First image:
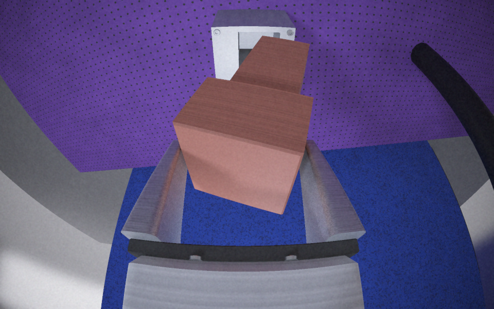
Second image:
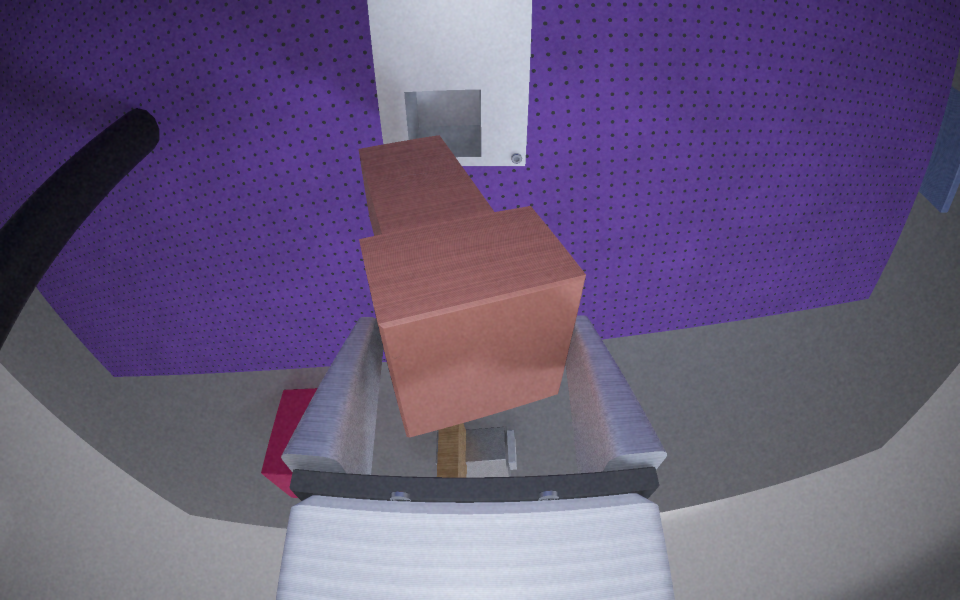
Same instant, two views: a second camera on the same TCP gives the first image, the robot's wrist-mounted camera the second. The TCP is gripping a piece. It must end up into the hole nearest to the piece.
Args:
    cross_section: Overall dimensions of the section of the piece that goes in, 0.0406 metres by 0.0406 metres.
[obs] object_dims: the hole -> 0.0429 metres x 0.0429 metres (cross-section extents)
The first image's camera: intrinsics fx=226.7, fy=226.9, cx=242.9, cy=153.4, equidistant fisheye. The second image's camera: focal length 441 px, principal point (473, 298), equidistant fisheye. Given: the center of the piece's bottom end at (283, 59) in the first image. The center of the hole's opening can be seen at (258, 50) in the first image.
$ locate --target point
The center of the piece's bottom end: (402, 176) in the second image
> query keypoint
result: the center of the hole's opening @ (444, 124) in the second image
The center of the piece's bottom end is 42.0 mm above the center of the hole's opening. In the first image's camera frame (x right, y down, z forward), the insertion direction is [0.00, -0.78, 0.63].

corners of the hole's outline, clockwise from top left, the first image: (237, 32), (280, 32), (277, 67), (238, 67)
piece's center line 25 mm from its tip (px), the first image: (278, 72)
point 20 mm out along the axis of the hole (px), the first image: (259, 58)
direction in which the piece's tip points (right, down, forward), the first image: [0.31, -0.74, 0.59]
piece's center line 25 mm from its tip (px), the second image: (412, 199)
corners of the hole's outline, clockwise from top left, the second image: (404, 92), (481, 89), (481, 156), (410, 158)
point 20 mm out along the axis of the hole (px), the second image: (442, 138)
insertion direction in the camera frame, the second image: [0.00, -0.70, 0.72]
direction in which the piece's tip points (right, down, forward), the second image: [-0.32, -0.65, 0.69]
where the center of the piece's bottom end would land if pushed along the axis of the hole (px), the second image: (411, 143)
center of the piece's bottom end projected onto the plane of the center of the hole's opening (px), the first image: (277, 41)
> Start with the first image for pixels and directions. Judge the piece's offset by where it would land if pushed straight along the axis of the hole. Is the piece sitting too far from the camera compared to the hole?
No
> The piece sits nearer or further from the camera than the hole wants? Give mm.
Nearer, 5.9 mm.
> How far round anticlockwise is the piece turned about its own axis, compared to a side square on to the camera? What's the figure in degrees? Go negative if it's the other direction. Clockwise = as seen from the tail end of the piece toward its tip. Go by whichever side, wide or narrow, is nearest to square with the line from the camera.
13.9
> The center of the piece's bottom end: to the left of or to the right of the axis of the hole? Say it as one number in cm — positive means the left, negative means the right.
-2.19
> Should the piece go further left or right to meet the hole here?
left
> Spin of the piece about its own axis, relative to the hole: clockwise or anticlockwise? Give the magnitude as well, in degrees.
0.5 degrees clockwise
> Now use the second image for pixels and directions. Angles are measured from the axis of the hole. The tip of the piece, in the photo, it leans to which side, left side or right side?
left
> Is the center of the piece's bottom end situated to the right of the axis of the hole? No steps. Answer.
no
